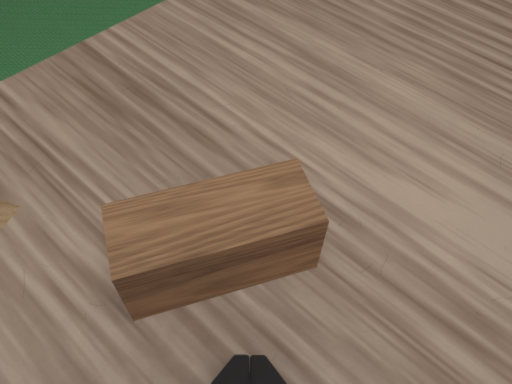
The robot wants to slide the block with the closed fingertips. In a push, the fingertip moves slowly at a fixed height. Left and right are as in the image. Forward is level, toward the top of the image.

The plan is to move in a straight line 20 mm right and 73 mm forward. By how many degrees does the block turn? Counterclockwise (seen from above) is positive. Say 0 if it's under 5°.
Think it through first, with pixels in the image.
The push goes from [249, 360] to [291, 208].
In the image, it goes mostly up.
The center of mass is at [216, 238]. Projected to the push's height, it's at [218, 254].
The push's line passes right of the center of mass.
Pushing up, right of the center of mass, turns it counterclockwise.
Answer: 33

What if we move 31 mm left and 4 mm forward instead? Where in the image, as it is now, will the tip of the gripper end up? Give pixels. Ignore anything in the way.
[172, 350]

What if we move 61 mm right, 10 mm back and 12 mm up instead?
[421, 381]
